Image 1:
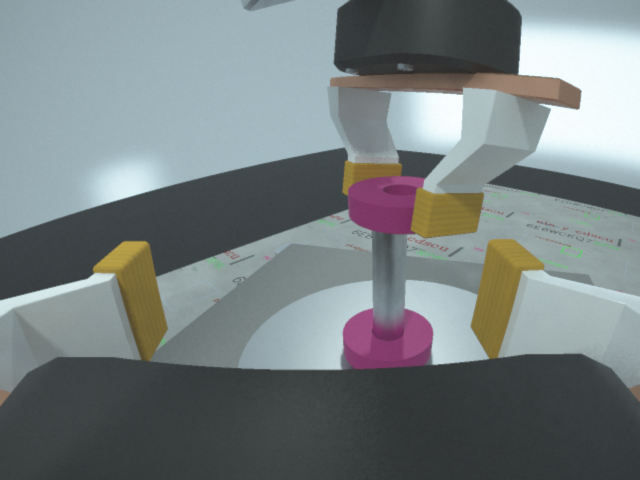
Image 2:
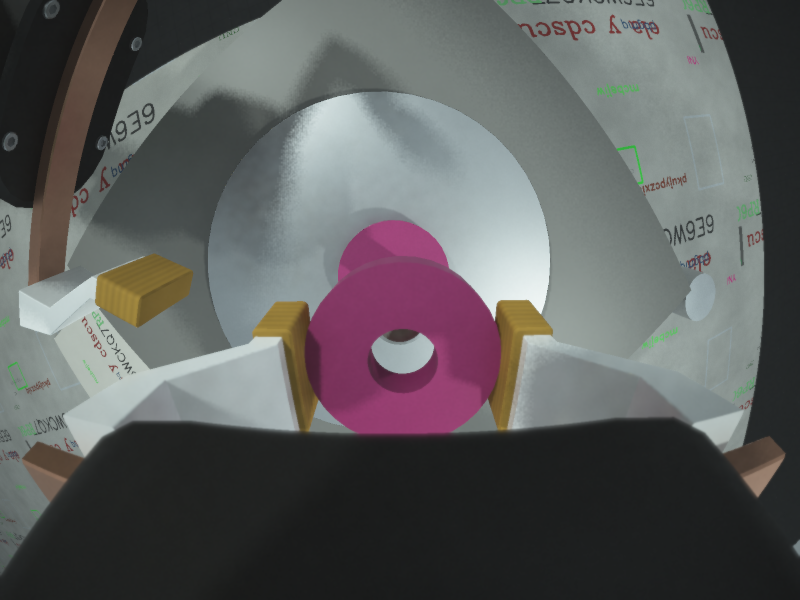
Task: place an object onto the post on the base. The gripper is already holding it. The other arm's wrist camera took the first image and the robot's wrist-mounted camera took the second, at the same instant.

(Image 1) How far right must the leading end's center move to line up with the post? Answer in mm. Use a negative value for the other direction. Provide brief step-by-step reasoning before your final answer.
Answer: Leading end at x=400, y=213, post at x=389, y=221
Gap along the axis ≈ 2.1 mm
Pushed straight on, it lands at x=400, y=218
Its miss has a component of 11.4 px right
Scale that way ≈ 2.49 px/mm
Offset = 11.4 / 2.49 = 4.6 mm
=> -4.6
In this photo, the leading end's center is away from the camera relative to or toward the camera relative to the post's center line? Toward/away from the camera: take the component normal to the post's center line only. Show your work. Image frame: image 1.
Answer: Image 1: leading end at x=400, y=213, post at x=389, y=221
Image 2: leading end at x=402, y=345, post at x=400, y=318
Let g be the gap along the axis, d the offset away from image 1's camera, and s the offset to the right in image 1
s ≈ 4.6 mm
In image 1 it looks 3.2 mm out along the axis: 0.94 g + 0.33 d - 0.01 s = 3.2
In image 2 it looks -0.4 mm across the axis (right is positive): 0.73 d - 0.68 s = -0.4
Solving: g = 2.1 mm, d = 3.7 mm
=> away
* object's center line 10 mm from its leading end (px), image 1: x=401, y=189
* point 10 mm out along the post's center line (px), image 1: x=388, y=197
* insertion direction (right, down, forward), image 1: [0.08, 0.93, 0.37]
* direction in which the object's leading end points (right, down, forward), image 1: [0.06, 0.91, 0.41]
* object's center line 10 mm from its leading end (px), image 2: x=402, y=362
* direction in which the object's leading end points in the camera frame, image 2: [-0.01, -0.24, 0.97]
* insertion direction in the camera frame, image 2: [-0.05, -0.24, 0.97]
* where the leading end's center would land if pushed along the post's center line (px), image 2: x=402, y=341
